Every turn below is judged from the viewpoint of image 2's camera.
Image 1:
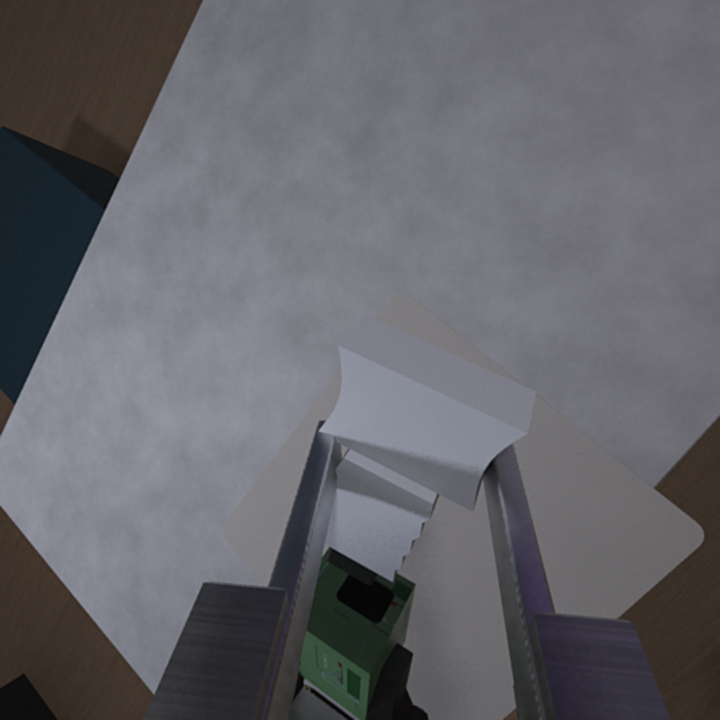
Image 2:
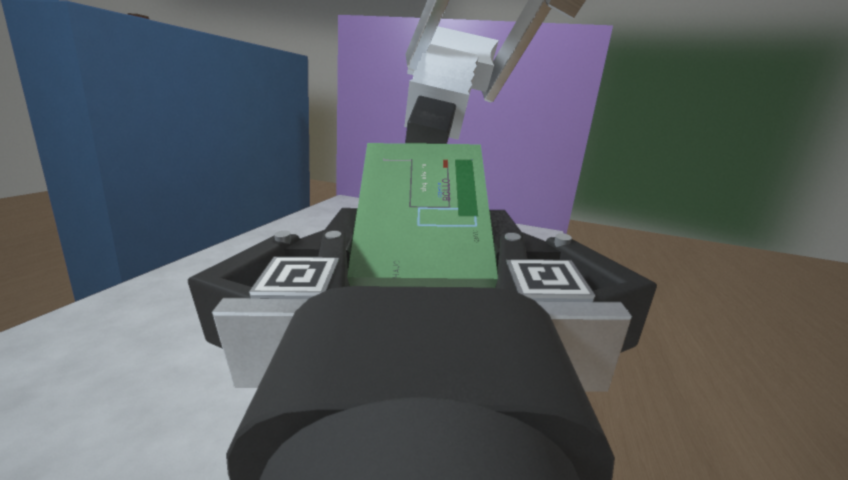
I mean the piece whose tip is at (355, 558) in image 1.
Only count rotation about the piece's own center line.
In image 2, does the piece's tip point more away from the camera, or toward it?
Toward
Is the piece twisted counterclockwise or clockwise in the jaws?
Counterclockwise
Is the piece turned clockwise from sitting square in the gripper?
No
